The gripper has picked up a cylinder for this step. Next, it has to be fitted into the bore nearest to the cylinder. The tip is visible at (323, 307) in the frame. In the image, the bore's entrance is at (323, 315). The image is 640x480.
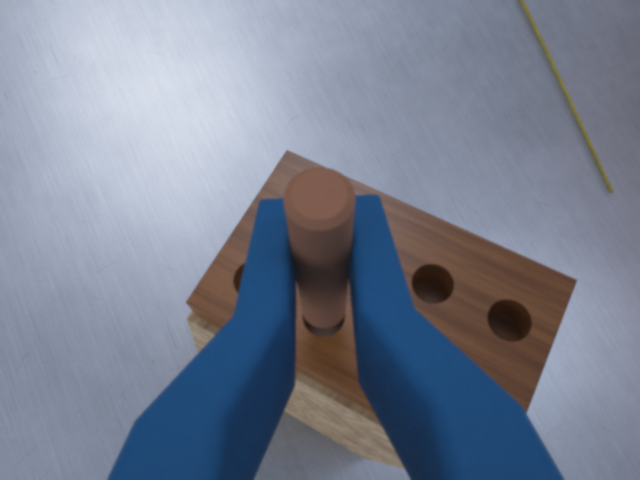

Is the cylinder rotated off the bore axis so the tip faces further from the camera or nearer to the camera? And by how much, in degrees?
Further, 0.6°
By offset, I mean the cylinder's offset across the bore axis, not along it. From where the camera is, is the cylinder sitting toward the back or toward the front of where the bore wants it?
front
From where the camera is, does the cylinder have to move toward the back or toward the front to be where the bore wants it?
back
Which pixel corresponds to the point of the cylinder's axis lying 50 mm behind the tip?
(319, 197)
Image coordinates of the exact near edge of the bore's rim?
(325, 336)
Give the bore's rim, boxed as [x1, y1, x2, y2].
[302, 295, 345, 336]
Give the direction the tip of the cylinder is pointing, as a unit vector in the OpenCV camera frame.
[0.02, 0.41, 0.91]
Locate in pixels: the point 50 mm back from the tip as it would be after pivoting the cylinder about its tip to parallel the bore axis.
(314, 195)
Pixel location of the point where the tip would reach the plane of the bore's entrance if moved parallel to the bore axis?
(324, 318)
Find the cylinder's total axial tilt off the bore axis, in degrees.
0.9°
